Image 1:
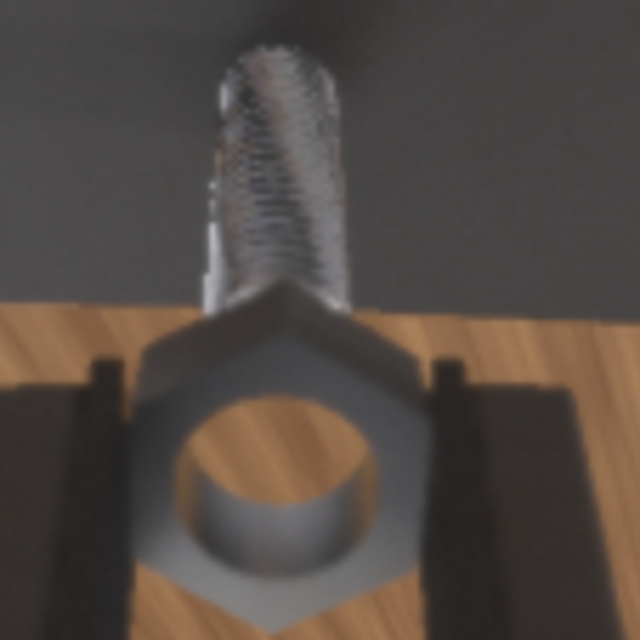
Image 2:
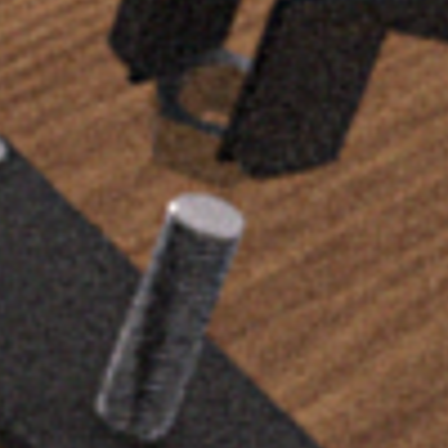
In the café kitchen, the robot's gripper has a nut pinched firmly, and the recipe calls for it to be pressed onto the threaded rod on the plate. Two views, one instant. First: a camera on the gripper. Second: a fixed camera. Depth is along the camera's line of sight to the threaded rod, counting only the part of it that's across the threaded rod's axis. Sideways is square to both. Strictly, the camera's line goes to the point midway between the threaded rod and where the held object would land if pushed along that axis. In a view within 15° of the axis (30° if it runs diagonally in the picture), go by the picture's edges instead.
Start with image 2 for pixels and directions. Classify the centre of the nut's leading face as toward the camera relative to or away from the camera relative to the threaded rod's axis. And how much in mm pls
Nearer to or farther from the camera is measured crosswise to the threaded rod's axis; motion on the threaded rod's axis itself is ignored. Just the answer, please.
1.9 mm toward
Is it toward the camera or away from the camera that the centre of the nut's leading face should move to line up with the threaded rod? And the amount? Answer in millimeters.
1.9 mm away
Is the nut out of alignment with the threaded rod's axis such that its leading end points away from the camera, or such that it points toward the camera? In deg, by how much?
12° away
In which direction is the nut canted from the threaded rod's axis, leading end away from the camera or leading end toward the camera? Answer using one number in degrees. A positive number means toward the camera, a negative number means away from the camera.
-12
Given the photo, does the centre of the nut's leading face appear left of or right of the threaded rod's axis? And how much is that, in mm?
1.7 mm left
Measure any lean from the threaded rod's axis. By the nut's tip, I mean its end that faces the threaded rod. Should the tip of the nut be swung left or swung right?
It should be swung left.
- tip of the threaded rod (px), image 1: (277, 340)
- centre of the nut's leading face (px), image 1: (279, 421)
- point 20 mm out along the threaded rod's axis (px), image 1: (277, 632)
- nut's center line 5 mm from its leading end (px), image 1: (277, 472)
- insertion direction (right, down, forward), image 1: [0.00, -0.69, 0.73]
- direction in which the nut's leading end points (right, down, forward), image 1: [0.01, -0.47, 0.88]
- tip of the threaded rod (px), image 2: (208, 214)
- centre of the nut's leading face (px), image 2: (216, 143)
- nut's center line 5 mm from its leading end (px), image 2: (220, 106)
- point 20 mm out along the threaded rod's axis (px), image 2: (268, 53)
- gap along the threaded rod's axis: 9.3 mm
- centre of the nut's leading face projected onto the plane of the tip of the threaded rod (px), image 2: (188, 217)
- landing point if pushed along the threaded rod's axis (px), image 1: (278, 301)
